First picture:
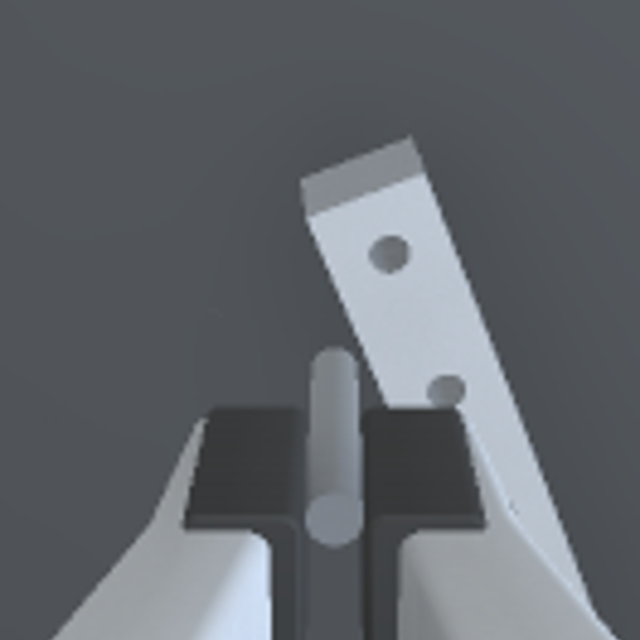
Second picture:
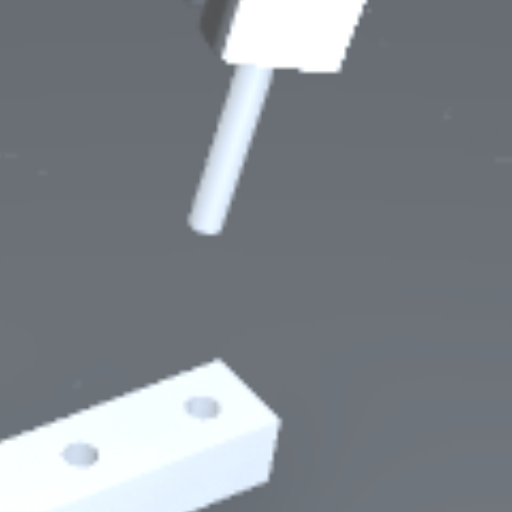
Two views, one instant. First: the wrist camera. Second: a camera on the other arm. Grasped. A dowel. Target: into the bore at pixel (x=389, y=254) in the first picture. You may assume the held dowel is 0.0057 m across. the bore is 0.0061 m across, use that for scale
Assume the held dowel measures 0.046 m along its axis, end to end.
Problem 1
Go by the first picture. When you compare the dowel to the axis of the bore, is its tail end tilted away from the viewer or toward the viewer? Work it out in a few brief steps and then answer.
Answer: If it were straight, the dowel would be seen about 29° from end-on
It's seen about 19° from end-on
Its tail end leans 29 - 19 = 10° toward the viewer, so its tip points away from the viewer
=> toward

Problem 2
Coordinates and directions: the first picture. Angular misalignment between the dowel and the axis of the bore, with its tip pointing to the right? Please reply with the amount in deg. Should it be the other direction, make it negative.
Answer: 2

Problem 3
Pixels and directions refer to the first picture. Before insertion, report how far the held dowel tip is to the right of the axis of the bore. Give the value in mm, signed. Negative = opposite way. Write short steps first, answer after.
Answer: Tip at (334, 369), bore at (389, 254)
Gap along the axis ≈ 32.4 mm
Pushed straight in, it lands at (317, 261)
Its miss has a component of 72.1 px to the left
Scale that way ≈ 6.86 px/mm
Offset = 72.1 / 6.86 = 10.5 mm
=> -10.5
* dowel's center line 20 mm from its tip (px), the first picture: (334, 425)
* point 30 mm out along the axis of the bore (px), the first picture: (415, 351)
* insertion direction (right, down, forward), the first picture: [-0.07, -0.39, 0.92]
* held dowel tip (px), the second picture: (205, 224)
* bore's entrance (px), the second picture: (202, 407)
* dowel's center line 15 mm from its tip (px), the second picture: (229, 147)
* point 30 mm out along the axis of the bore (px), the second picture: (223, 274)
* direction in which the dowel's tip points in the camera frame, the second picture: [-0.16, 0.76, 0.63]
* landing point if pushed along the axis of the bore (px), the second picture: (184, 368)
